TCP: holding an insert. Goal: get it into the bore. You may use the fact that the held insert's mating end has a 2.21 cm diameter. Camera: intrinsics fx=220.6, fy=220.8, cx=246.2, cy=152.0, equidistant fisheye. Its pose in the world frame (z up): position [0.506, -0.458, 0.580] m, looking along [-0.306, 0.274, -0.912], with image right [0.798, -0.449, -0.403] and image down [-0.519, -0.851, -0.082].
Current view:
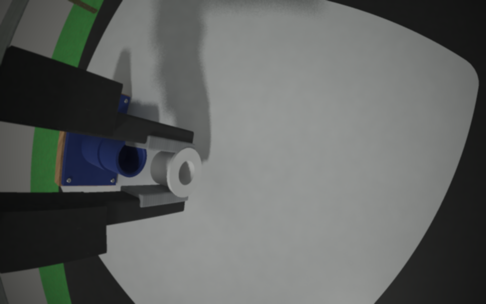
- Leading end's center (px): (162, 167)
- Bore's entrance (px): (132, 157)
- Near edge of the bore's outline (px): (119, 154)
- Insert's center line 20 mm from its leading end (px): (185, 172)
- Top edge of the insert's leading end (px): (167, 151)
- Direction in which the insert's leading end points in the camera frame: [-0.90, -0.12, 0.41]
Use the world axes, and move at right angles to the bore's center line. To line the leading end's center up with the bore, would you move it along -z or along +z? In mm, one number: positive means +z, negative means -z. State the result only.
0.4
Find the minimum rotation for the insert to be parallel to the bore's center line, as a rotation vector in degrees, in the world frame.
[0, 0, -2]
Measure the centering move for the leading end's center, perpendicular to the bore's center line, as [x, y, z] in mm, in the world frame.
[0.0, 0.0, 0.4]
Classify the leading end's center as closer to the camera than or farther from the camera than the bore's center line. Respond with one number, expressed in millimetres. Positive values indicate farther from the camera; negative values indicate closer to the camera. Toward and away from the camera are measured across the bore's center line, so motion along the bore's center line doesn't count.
0.4
